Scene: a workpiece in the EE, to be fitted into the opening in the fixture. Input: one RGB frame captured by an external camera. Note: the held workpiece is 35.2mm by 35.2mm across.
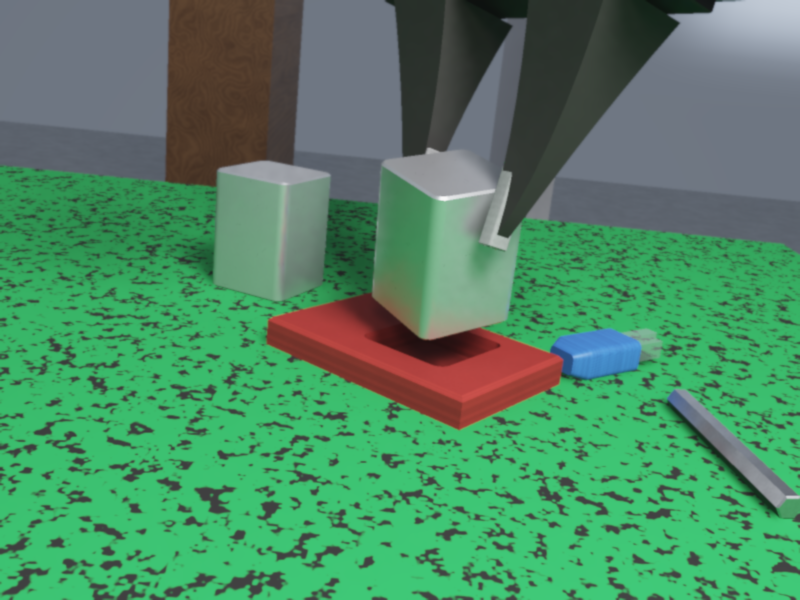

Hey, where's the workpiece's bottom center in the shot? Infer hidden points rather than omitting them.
(438, 307)
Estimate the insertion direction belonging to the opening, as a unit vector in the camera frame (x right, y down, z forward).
[-0.10, 0.95, 0.31]
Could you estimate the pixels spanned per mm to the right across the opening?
2.9
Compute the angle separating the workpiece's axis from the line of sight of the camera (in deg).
62°
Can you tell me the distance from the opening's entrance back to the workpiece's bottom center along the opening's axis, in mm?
12 mm
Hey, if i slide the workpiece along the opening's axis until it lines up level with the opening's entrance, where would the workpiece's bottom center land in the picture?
(434, 341)
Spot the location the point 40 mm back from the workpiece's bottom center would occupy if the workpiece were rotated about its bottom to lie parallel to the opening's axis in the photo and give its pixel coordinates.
(452, 191)
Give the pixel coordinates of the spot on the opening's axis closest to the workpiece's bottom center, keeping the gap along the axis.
(436, 306)
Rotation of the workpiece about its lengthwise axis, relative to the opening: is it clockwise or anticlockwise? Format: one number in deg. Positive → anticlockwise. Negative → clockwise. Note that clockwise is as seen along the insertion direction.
-17
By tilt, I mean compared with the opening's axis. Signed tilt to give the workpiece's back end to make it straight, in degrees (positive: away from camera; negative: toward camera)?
+10°
